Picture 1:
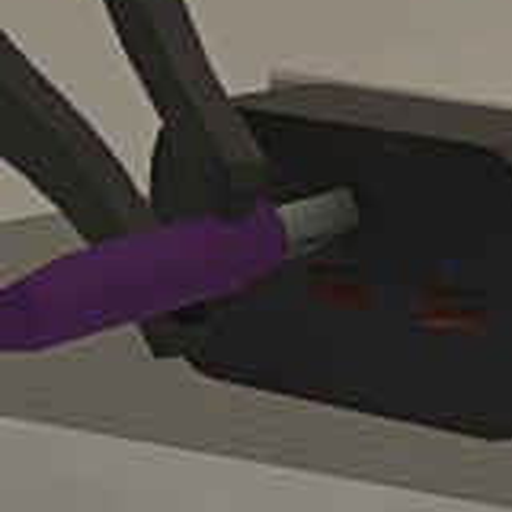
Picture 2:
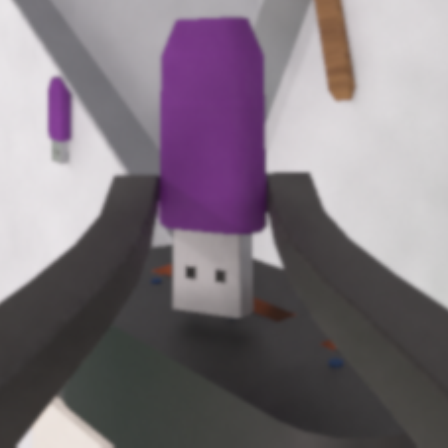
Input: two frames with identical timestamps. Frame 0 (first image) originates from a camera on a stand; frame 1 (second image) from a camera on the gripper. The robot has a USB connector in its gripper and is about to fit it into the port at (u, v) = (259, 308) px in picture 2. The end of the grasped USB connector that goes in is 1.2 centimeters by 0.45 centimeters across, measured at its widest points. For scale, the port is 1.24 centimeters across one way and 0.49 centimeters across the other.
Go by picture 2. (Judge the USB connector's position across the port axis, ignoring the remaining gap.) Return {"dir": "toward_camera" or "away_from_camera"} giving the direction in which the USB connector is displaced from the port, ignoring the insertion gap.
{"dir": "toward_camera"}
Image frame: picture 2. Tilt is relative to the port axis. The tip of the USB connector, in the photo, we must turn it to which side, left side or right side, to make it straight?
right
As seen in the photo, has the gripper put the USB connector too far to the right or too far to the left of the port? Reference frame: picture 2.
It has put it too far to the left.
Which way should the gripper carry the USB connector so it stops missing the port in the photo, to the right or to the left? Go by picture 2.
It should carry it to the right.
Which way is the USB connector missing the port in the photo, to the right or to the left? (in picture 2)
It's missing it to the left.
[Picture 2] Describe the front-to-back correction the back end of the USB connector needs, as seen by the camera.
Leaning toward the camera
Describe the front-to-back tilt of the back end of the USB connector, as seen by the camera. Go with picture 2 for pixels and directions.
Leaning away from the camera
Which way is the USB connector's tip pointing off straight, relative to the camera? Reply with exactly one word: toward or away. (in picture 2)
toward
